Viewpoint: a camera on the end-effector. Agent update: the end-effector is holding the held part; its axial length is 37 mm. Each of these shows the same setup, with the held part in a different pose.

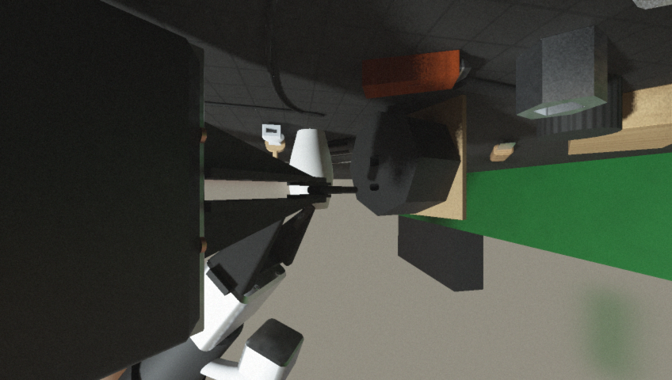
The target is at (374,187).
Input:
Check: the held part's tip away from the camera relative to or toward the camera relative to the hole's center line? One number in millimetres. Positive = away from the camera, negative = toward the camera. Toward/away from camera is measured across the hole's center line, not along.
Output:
1.4

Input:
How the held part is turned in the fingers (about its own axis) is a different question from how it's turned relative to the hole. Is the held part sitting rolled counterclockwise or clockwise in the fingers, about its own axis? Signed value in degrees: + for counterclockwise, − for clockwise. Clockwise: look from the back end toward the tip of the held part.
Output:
0.0

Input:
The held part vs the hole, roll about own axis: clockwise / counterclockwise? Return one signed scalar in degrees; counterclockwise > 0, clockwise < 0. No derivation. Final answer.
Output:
0.0

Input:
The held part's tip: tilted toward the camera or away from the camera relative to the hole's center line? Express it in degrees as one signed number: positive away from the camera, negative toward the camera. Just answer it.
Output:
21.6

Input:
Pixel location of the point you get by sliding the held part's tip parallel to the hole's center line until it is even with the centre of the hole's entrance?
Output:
(372,190)

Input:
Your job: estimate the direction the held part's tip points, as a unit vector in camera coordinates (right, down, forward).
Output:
[0.63, 0.00, 0.77]

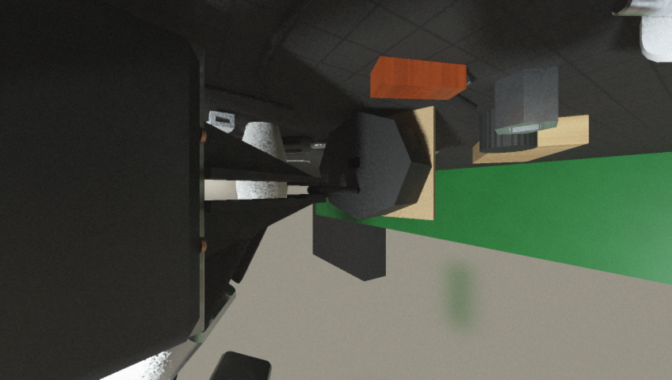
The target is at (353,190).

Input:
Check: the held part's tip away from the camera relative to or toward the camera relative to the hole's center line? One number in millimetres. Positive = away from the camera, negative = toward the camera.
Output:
0.0

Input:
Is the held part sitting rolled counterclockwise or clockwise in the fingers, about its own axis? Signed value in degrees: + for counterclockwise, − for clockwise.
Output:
0.0

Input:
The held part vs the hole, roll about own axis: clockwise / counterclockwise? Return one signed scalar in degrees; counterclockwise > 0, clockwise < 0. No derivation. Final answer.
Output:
0.0

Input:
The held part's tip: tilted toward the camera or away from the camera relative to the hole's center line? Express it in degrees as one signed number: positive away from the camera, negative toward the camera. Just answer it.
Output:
0.0

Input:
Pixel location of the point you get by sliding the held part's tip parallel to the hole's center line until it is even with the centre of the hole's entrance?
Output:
(353,190)

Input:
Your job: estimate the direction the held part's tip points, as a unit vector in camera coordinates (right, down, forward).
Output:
[0.63, 0.00, 0.77]

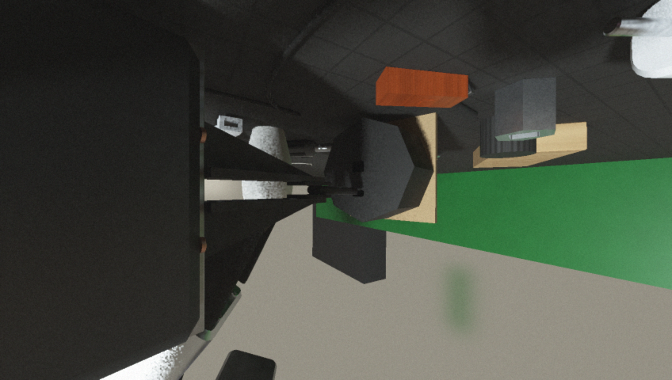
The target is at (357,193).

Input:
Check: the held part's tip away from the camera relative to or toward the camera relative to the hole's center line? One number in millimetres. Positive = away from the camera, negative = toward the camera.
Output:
-0.5

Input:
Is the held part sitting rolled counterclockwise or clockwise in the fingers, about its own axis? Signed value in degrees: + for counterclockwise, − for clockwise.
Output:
0.0

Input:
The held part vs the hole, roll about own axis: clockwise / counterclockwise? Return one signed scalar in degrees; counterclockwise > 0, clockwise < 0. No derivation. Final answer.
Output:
0.0

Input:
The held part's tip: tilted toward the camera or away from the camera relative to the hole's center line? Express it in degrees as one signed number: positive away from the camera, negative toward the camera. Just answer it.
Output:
0.0

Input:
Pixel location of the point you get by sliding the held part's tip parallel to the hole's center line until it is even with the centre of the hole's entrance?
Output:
(358,191)

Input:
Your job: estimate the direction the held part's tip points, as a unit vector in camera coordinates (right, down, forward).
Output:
[0.63, 0.03, 0.77]

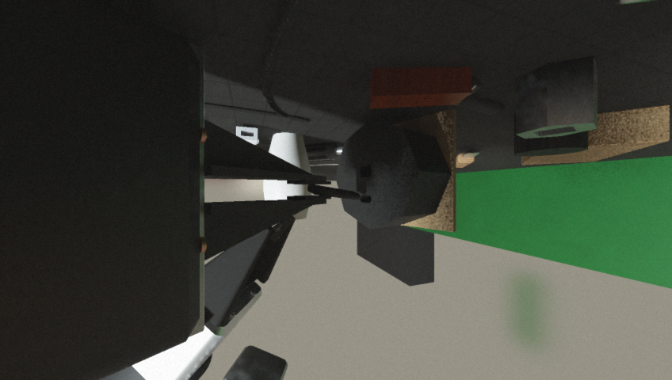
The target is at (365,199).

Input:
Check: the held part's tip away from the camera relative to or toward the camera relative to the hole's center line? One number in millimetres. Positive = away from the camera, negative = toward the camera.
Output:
3.3

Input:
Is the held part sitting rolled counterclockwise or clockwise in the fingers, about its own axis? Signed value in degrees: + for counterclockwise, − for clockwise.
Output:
-16.5

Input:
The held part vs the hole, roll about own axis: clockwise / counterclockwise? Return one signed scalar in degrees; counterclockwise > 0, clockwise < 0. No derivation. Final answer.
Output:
-16.1

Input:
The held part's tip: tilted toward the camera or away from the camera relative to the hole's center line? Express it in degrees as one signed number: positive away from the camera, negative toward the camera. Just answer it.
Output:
7.0

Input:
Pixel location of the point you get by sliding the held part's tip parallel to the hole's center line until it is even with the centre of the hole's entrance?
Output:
(362,195)

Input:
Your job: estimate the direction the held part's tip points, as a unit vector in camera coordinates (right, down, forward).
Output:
[0.69, 0.11, 0.71]

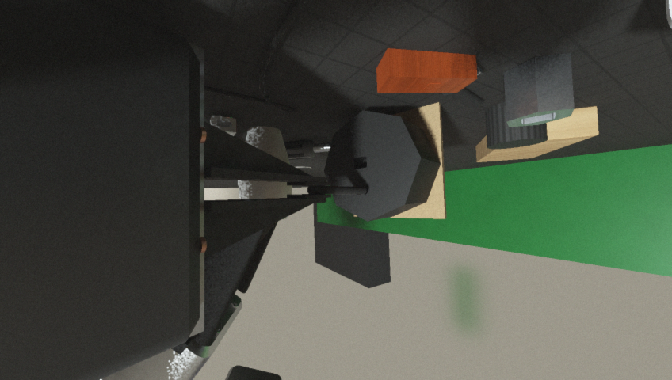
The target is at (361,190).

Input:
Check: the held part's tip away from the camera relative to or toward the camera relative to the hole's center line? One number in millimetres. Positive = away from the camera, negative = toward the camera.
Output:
-1.9

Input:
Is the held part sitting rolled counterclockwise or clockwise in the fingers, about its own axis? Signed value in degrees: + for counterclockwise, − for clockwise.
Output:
0.1

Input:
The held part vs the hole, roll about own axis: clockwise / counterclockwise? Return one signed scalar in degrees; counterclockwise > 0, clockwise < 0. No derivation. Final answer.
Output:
-2.7

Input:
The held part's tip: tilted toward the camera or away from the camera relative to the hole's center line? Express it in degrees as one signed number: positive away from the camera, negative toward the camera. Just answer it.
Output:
-17.0

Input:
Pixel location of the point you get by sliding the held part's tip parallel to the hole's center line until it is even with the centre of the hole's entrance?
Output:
(363,190)

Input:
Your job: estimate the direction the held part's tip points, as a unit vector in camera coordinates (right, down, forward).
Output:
[0.83, 0.01, 0.55]

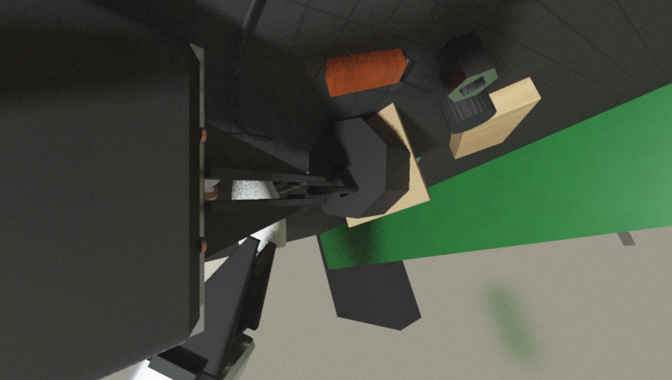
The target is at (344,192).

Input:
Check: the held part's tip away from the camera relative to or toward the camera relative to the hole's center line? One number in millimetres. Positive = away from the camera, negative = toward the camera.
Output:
-6.9

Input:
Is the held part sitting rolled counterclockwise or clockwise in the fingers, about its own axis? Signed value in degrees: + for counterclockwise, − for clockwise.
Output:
2.6

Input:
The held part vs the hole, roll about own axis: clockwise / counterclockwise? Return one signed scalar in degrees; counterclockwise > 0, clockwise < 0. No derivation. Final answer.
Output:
-18.0

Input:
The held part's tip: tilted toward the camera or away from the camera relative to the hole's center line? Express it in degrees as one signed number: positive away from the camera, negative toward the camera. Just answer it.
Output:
0.0

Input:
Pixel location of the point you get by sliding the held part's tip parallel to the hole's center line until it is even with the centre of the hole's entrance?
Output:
(352,190)

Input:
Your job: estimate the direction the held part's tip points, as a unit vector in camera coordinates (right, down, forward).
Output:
[0.63, 0.00, 0.77]

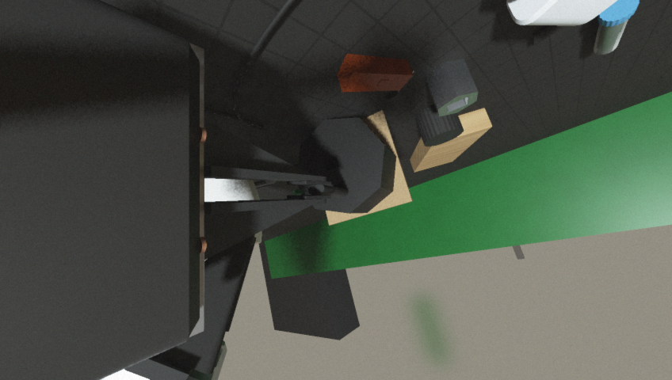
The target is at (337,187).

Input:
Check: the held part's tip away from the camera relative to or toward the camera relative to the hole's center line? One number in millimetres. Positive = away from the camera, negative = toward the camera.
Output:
-4.8

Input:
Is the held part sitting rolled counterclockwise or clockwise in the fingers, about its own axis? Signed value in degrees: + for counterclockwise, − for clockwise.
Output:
11.0

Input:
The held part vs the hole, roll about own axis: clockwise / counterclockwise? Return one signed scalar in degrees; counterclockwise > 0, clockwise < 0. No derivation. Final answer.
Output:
-6.9

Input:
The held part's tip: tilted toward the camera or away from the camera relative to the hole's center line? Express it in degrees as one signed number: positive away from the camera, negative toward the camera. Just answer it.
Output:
2.6

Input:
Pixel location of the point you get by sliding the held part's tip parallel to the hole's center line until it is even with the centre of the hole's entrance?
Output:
(342,193)

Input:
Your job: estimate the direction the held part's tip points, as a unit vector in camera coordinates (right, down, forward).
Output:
[0.40, 0.07, 0.91]

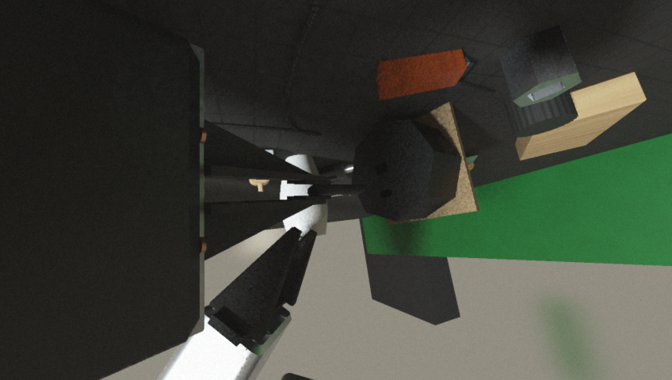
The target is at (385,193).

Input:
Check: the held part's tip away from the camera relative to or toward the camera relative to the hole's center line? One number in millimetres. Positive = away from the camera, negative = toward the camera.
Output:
2.8

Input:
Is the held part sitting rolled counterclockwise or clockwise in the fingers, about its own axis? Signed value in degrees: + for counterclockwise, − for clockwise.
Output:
18.3

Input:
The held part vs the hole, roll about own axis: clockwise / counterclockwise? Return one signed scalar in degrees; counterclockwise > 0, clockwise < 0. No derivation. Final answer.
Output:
4.5

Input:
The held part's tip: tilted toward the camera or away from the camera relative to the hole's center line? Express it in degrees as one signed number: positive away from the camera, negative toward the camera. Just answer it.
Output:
-3.8

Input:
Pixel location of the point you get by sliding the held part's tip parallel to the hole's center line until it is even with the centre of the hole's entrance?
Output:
(382,190)

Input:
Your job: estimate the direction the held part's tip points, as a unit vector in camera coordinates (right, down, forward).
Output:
[0.81, -0.01, 0.58]
